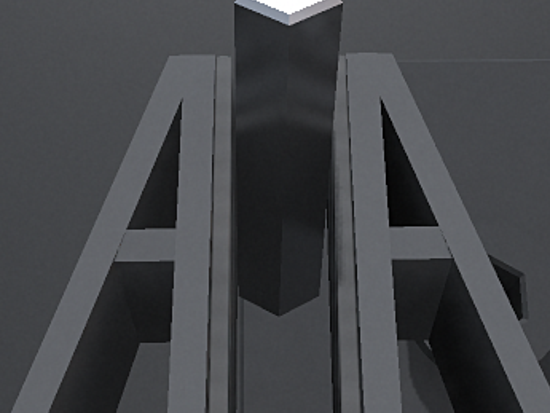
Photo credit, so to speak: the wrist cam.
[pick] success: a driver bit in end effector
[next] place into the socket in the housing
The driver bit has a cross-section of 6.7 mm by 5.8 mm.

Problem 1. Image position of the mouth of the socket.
x=487, y=297
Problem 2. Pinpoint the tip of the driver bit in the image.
x=278, y=278
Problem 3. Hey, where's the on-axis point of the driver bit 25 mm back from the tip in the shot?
x=285, y=46
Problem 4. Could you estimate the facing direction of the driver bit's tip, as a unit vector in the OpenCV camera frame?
[-0.01, 0.66, 0.75]
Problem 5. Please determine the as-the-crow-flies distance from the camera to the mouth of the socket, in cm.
11.0 cm
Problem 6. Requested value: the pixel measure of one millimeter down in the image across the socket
11.8
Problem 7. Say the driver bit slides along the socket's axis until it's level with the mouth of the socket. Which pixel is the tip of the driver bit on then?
x=276, y=316
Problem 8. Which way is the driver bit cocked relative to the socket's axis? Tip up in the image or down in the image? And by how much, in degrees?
Down, 21°
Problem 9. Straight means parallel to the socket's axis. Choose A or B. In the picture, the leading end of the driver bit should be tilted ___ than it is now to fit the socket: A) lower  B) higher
B
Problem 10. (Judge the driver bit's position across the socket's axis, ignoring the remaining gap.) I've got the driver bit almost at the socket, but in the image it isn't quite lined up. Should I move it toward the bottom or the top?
top
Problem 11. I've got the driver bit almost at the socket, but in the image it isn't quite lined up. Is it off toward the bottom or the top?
bottom
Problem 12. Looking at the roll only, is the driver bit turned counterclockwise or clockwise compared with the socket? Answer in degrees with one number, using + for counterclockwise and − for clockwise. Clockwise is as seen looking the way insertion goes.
0
